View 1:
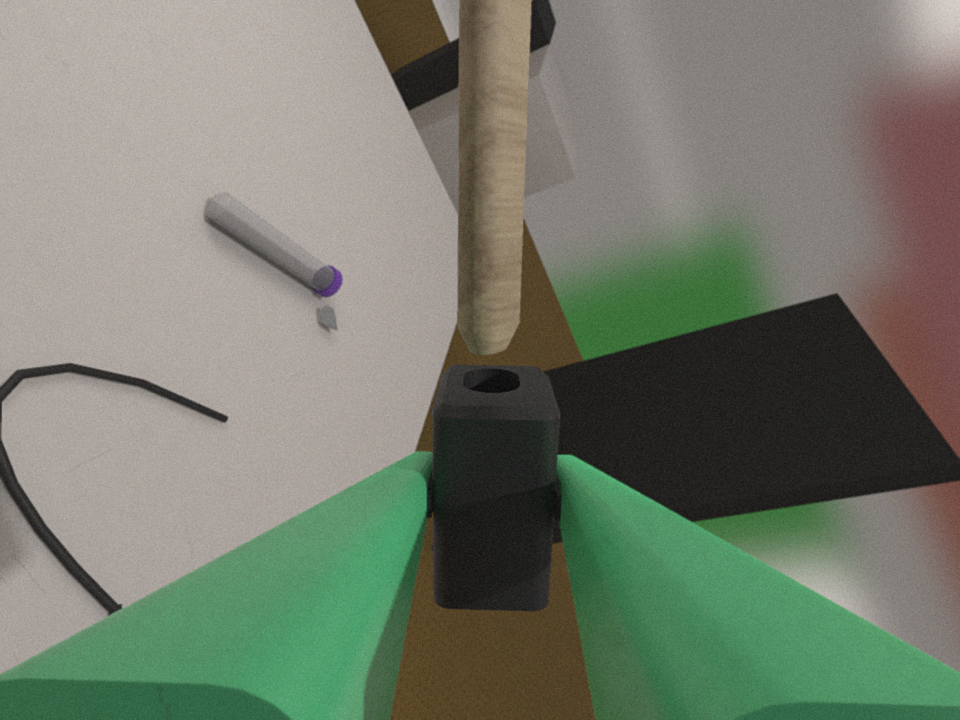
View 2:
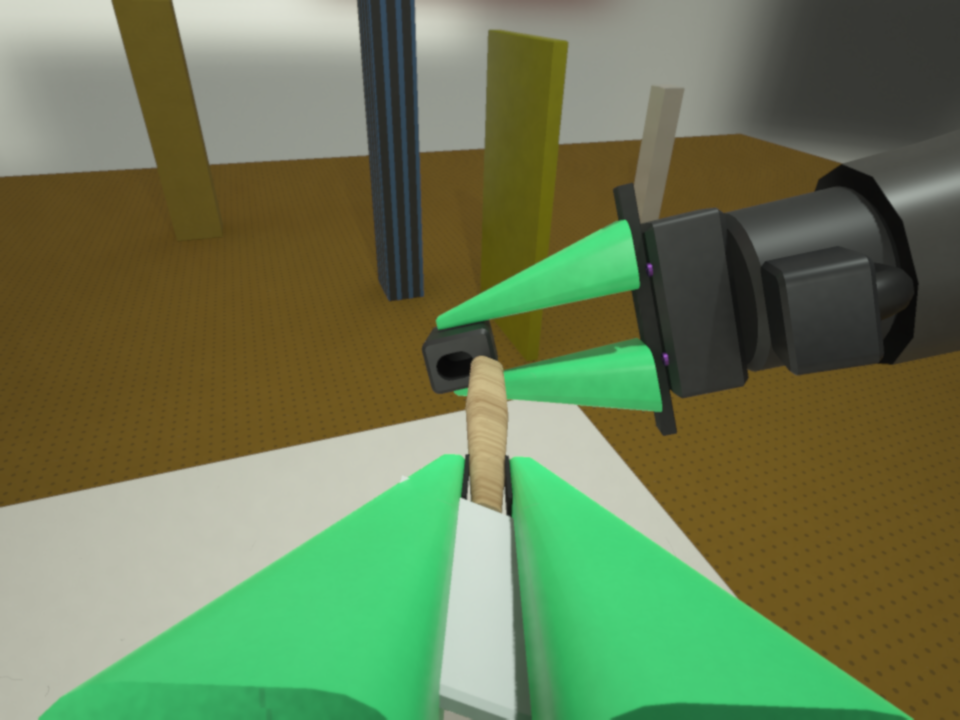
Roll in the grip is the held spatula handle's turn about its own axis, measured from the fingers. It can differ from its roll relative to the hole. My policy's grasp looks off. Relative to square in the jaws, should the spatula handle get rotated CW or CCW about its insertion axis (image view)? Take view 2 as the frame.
CCW

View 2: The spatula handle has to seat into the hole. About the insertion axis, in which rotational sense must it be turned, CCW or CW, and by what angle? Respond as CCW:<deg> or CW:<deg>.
CCW:36

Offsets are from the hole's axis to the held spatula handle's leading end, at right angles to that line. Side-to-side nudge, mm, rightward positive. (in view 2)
-11.7 mm

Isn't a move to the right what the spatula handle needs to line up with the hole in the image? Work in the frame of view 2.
No

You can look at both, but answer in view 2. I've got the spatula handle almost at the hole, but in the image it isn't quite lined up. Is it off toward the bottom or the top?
top

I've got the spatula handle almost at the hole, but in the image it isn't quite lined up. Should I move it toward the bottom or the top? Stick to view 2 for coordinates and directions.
bottom
